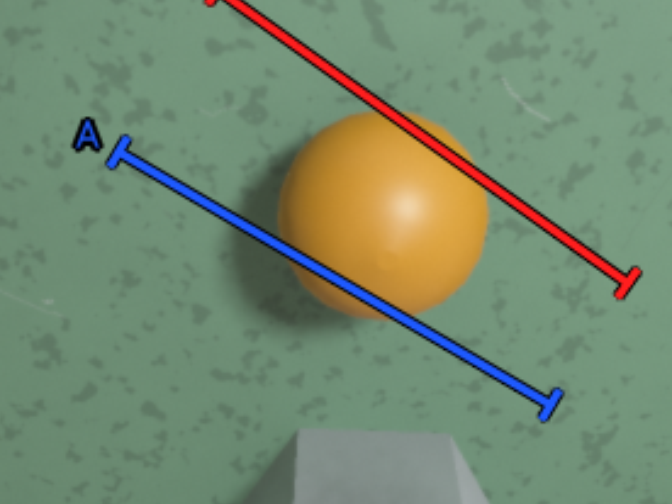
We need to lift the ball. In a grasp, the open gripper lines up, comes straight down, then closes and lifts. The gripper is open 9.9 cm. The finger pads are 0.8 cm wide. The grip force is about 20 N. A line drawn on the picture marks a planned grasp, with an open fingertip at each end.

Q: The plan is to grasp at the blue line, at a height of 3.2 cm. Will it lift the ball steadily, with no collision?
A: No.
